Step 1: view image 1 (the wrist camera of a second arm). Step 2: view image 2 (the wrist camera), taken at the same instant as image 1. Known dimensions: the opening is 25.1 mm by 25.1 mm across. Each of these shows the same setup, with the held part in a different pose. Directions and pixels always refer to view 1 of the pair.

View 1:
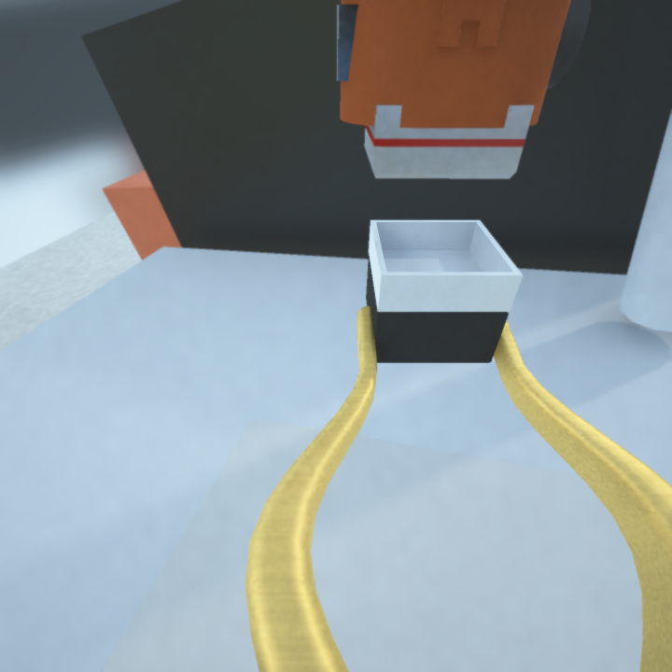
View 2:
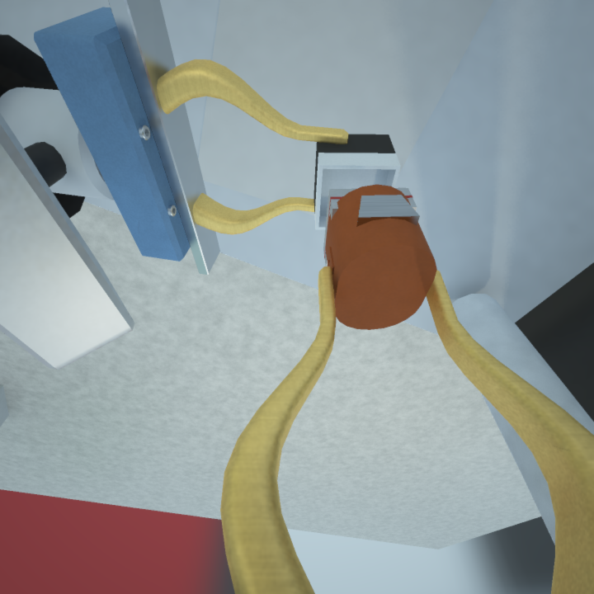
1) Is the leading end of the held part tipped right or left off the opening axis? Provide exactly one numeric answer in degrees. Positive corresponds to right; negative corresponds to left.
1

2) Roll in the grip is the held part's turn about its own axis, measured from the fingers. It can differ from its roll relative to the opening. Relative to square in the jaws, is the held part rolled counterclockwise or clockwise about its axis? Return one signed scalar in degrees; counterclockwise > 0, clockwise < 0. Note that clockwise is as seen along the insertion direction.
0

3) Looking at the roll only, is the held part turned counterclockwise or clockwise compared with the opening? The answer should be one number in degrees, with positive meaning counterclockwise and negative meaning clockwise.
0

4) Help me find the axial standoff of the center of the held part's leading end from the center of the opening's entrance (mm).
16.8 mm

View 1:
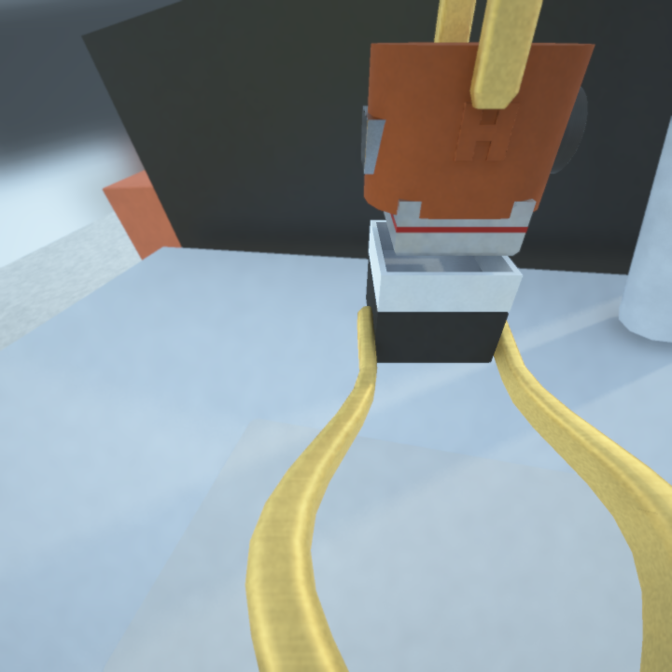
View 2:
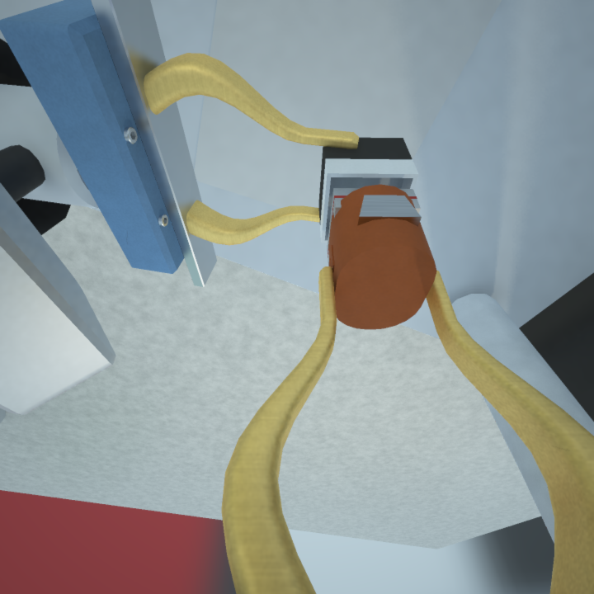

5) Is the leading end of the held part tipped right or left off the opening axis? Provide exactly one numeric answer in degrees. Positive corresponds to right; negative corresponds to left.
0

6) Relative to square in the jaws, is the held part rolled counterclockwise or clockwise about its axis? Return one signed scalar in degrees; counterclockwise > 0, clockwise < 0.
0

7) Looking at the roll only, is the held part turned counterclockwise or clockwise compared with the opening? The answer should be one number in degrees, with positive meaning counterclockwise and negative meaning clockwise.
0

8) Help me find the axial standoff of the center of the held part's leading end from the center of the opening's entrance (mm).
3.0 mm

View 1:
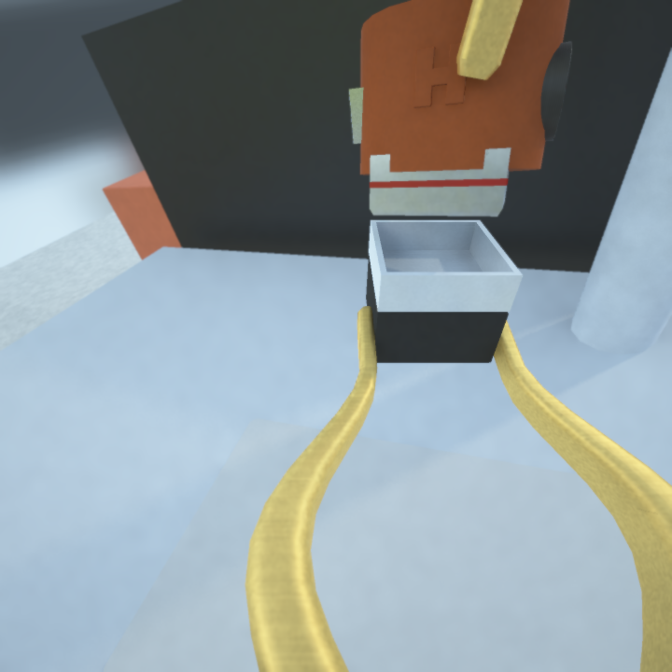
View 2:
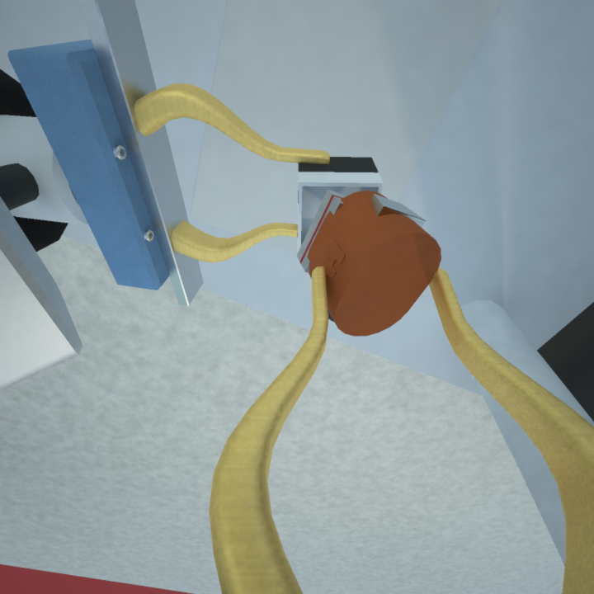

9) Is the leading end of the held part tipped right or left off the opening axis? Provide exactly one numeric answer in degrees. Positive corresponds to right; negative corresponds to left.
6

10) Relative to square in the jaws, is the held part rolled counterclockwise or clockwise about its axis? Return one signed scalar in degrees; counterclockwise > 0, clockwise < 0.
-23

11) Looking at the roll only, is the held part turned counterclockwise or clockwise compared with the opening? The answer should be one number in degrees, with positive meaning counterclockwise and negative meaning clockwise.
-24

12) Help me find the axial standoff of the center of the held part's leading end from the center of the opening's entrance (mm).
7.2 mm

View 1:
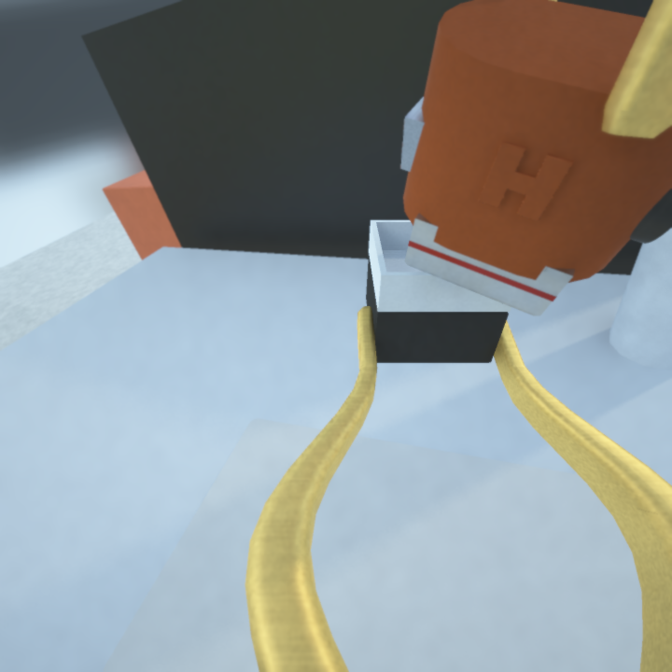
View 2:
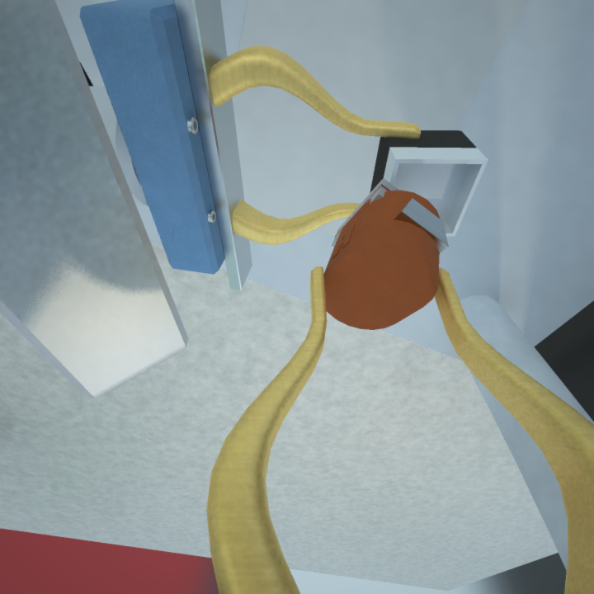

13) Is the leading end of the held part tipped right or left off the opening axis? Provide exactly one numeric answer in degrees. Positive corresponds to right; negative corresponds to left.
-7

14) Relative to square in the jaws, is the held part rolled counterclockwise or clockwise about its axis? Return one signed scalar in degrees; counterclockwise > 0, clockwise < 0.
-29

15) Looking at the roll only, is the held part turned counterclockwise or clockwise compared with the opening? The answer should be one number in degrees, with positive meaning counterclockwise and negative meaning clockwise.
-29

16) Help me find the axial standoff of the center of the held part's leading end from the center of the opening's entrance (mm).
5.0 mm
